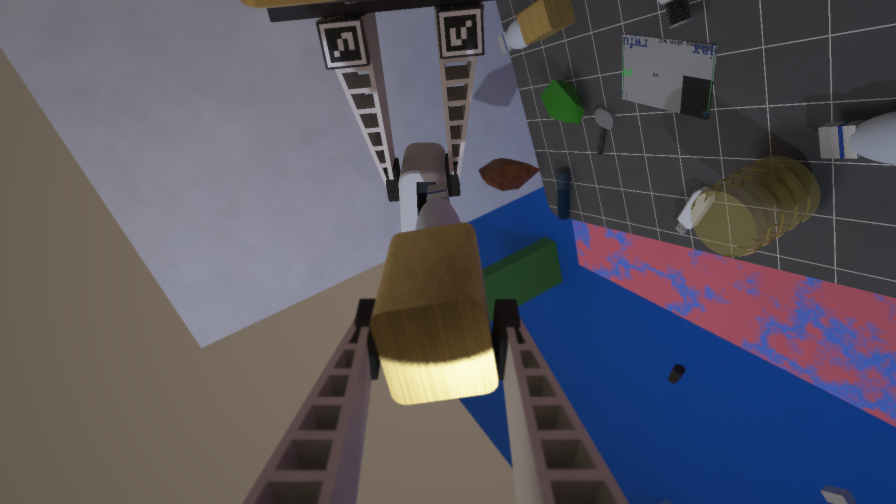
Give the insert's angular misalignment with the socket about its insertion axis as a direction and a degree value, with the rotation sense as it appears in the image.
anticlockwise 10 deg
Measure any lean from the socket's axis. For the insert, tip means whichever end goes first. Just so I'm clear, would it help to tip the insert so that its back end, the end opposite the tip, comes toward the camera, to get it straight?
No
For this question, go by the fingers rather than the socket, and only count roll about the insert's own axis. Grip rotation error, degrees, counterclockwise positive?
+11°
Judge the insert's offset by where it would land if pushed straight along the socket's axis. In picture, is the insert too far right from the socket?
Yes
